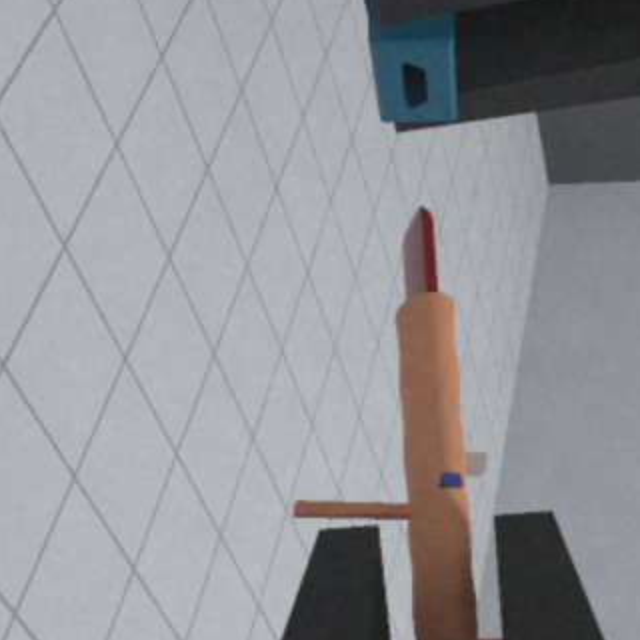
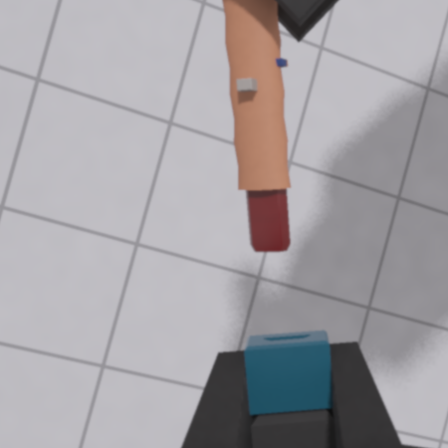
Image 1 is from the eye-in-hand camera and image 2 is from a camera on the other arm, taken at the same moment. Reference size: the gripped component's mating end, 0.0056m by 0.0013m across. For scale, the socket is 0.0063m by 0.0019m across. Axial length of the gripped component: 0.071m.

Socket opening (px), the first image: (414, 86)
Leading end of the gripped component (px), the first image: (418, 220)
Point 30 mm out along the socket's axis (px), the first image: (424, 433)
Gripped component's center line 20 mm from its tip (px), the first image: (434, 459)
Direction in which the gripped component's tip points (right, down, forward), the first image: [-0.09, -0.93, 0.36]
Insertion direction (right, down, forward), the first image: [-0.06, -0.93, 0.35]
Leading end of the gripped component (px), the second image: (269, 251)
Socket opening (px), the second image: (287, 337)
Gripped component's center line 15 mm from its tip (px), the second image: (259, 131)
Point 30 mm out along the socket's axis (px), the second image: (268, 102)
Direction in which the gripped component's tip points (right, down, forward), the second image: [0.05, 0.97, 0.22]
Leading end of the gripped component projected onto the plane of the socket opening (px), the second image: (276, 338)
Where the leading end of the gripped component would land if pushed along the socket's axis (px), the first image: (414, 96)
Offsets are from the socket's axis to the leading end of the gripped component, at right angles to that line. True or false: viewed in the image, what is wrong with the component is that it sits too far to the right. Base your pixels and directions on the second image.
False
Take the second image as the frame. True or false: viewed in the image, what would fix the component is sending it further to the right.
True
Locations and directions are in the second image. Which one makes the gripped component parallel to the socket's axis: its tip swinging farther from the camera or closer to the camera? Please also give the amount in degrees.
2° closer
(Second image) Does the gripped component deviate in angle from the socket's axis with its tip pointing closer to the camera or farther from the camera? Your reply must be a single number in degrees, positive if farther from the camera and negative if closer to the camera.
+2
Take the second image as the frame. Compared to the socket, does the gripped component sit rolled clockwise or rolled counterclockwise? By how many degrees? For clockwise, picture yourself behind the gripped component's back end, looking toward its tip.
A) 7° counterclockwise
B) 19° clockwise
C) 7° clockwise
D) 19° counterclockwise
B
